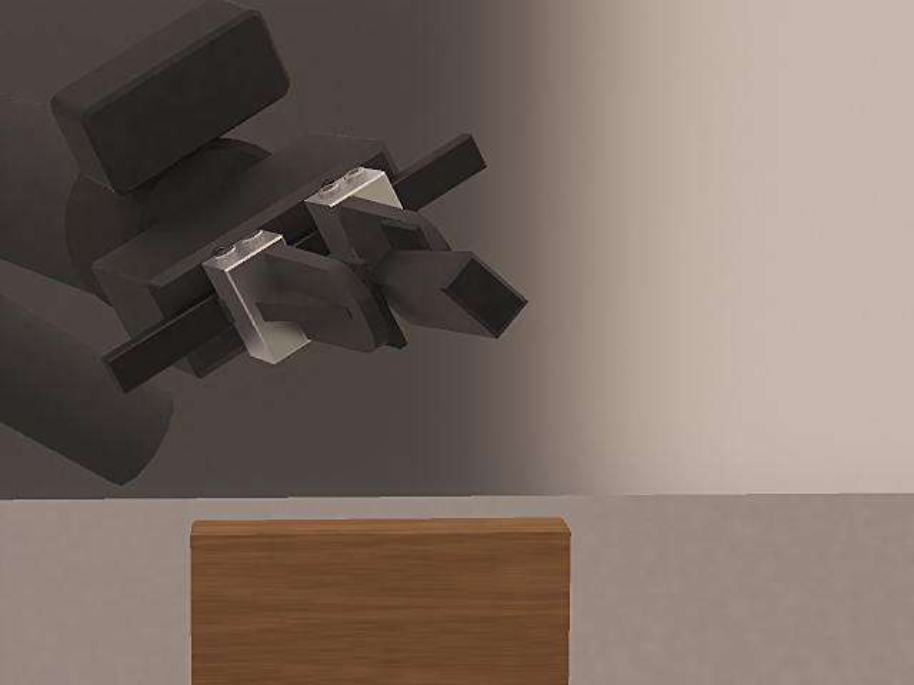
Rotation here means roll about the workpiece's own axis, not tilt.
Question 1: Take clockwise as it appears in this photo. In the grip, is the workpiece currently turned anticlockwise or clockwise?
Anticlockwise

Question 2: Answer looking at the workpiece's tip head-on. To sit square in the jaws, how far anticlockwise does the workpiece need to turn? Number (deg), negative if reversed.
-19

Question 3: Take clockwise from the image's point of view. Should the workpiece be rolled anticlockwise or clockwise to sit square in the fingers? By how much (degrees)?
Clockwise, 19°
